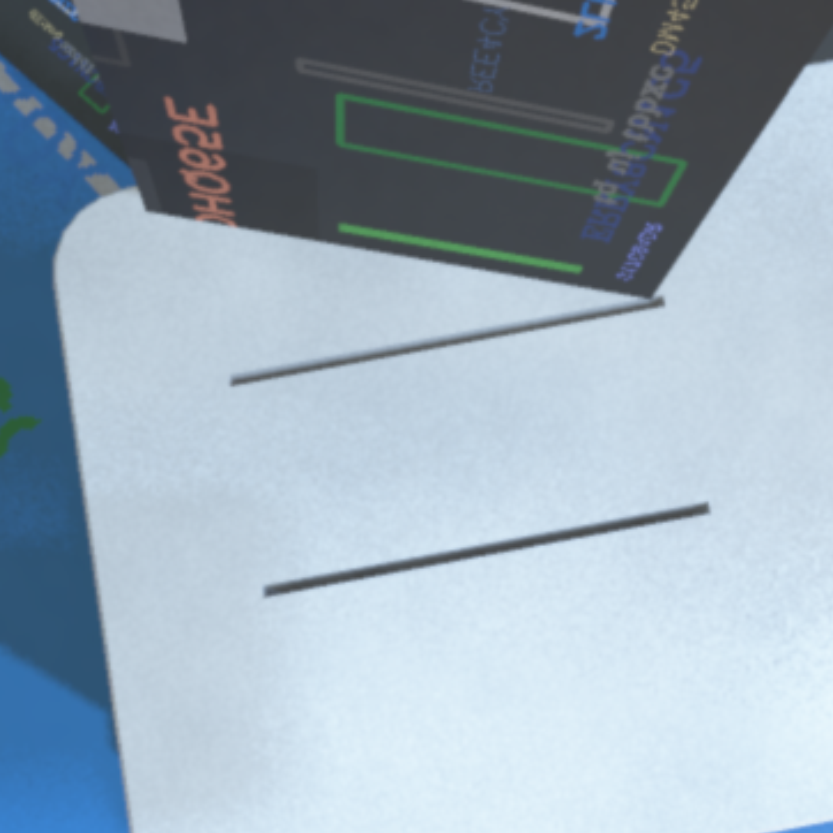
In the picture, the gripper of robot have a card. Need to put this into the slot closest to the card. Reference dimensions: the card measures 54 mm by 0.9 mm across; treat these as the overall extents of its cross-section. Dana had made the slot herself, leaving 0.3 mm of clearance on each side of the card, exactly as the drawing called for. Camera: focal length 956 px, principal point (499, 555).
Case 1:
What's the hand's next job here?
Swing the card's top 10.6° left and 3.9° closer to the camera, pivoting on its leading end. Twist it 16.8° counterclockwise, as seen from its top. Move the card 2.5 mm right and 4.3 mm closer to the camera. Then slide it straight in.
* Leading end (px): (407, 254)
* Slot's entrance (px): (447, 340)
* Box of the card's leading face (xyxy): [159, 207, 638, 298]
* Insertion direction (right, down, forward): [0.01, 0.12, 0.99]
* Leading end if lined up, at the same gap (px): (438, 288)
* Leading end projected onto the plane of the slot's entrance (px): (421, 311)
